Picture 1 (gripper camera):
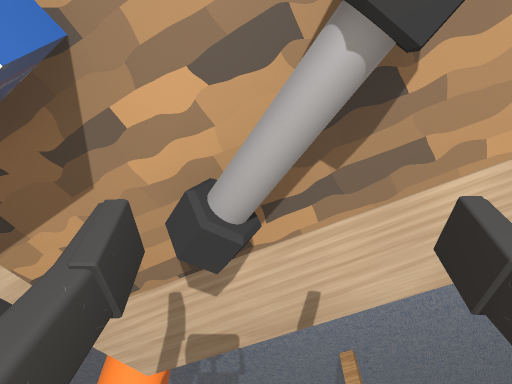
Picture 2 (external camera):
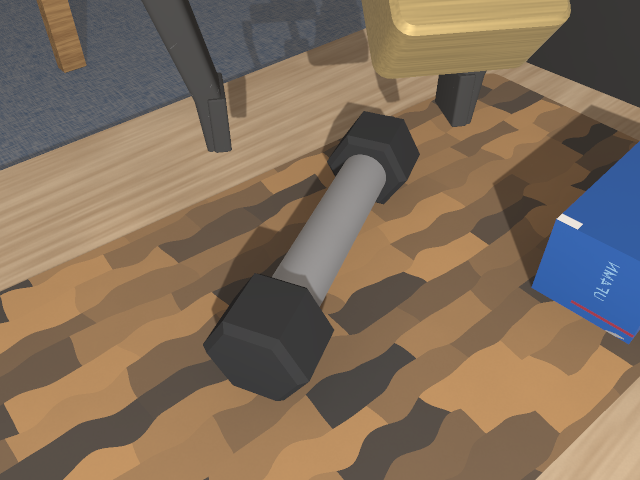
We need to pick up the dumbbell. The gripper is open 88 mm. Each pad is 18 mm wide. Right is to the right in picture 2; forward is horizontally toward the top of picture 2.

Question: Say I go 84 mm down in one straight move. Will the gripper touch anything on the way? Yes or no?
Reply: Yes
